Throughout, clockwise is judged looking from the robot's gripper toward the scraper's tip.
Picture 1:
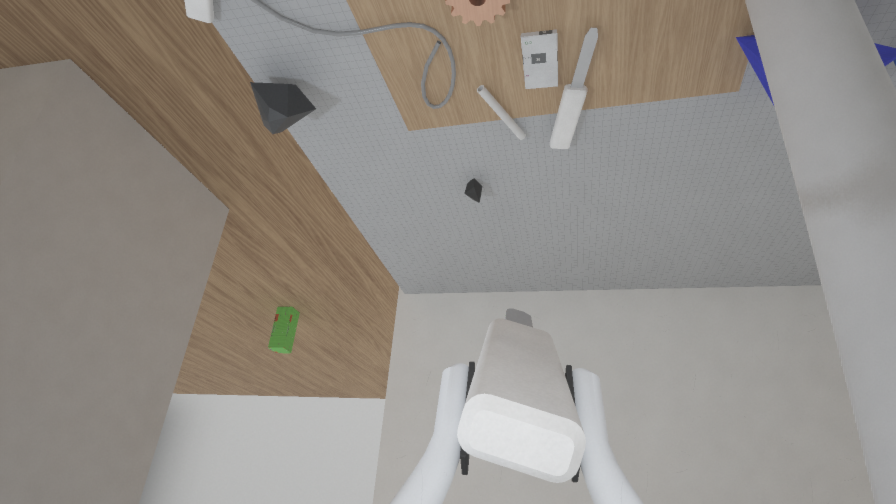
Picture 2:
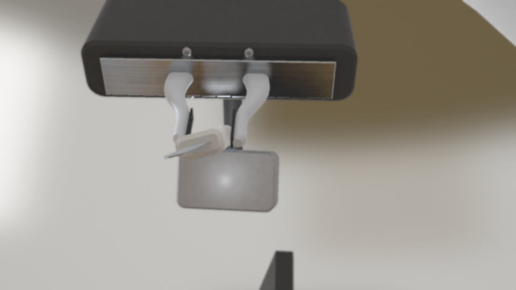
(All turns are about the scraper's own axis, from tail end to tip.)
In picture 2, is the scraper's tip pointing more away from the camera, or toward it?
Toward
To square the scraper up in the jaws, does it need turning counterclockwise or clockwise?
Counterclockwise
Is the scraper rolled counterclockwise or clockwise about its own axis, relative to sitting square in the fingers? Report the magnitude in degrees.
Clockwise, 15°
